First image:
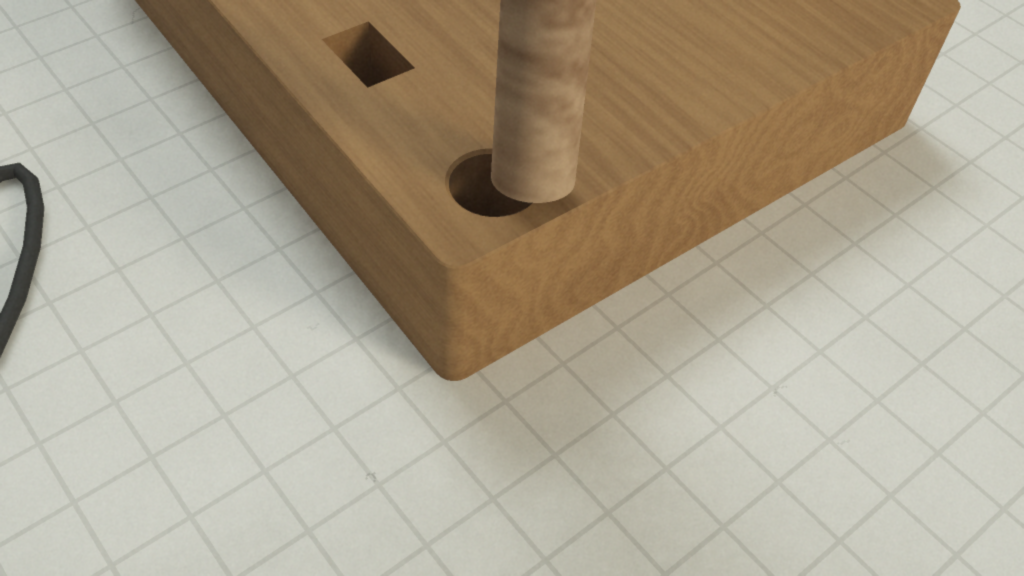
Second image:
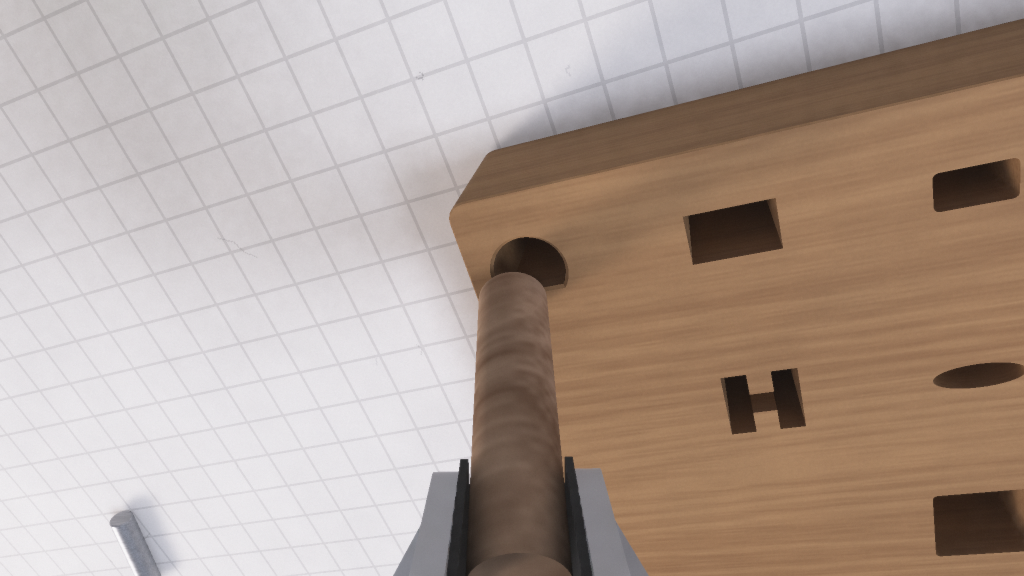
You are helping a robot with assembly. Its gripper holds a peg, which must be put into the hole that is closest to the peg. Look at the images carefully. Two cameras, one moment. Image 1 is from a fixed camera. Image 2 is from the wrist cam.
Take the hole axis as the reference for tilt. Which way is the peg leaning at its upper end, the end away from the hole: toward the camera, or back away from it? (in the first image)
Back away from it
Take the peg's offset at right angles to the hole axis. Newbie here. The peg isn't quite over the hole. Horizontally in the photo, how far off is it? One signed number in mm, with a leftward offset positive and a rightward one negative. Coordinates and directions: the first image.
-7.9 mm
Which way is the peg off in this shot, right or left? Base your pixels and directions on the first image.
It's off to the right.
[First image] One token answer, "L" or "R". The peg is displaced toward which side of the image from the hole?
R
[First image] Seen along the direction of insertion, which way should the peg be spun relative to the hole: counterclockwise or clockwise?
It should be spun clockwise.
